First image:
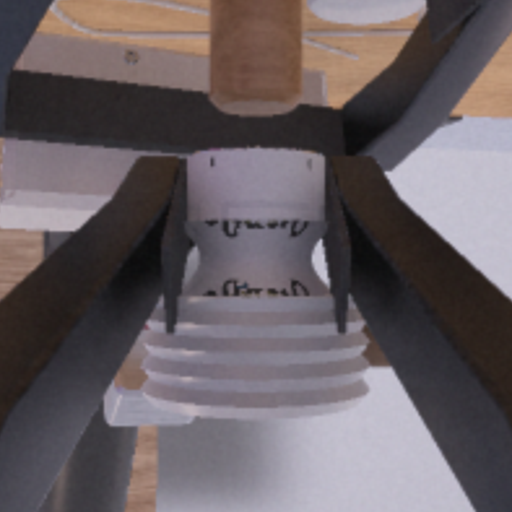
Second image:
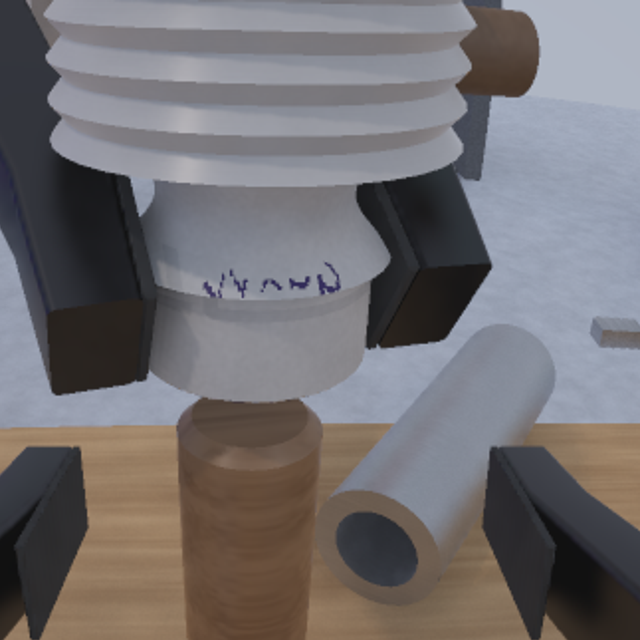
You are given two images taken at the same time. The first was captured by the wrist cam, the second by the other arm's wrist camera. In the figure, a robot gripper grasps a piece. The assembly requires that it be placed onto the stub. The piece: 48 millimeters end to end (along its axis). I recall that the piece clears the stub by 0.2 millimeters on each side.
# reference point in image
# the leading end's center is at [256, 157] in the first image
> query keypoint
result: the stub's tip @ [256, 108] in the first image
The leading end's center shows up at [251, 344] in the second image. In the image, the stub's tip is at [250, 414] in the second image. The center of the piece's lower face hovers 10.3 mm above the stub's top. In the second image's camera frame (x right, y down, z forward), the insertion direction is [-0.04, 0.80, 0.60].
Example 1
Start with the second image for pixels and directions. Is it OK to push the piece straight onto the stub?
Yes. It's lined up and straight, so push it straight on.
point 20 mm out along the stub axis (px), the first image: [256, 205]
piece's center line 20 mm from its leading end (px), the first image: [255, 255]
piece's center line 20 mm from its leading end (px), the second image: [255, 190]
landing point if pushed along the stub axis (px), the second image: [250, 414]
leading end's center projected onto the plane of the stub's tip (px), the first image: [256, 108]
